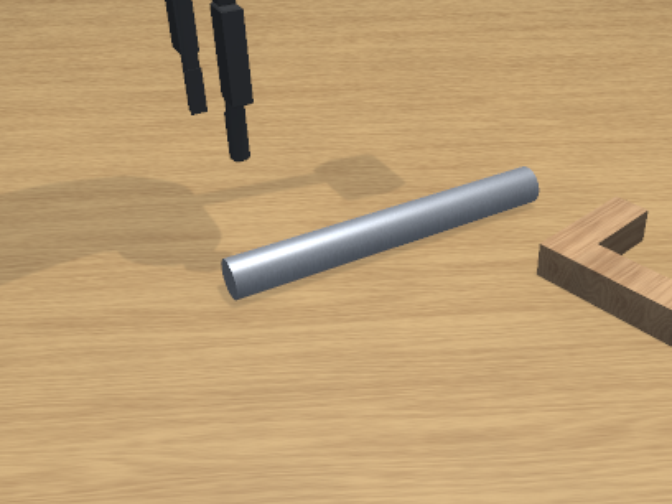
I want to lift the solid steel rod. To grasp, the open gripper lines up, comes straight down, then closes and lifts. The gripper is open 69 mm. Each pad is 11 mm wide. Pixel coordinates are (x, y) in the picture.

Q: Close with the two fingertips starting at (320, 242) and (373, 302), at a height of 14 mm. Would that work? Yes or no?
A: No
